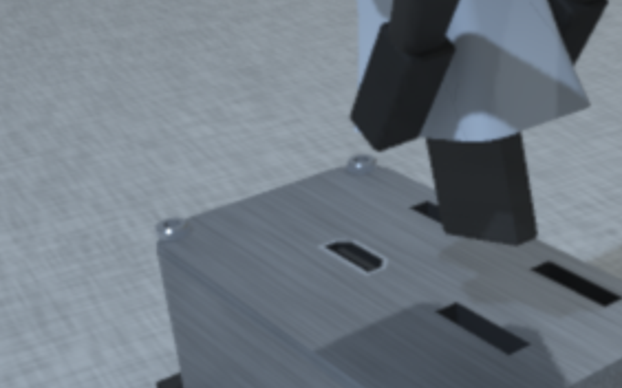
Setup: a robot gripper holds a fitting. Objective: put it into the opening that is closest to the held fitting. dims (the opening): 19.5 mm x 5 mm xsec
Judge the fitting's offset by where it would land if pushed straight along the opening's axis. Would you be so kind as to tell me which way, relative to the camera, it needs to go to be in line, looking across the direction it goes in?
Toward the camera
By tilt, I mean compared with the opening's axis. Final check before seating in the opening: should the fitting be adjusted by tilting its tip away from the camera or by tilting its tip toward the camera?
It should be adjusted by tilting its tip 11° away from the camera.
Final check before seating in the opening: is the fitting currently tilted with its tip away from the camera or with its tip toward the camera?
It is tilted with its tip 11° toward the camera.
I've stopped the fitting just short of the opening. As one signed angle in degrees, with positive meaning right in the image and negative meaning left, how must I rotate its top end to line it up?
8°
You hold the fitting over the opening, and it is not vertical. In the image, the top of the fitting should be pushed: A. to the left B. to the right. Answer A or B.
B
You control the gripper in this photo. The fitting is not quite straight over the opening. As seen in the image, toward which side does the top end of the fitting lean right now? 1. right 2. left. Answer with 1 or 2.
2
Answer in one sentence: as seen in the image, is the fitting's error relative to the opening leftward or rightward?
Its error is rightward.
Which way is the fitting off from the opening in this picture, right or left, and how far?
Right, 1.9 mm
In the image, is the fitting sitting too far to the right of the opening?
Yes
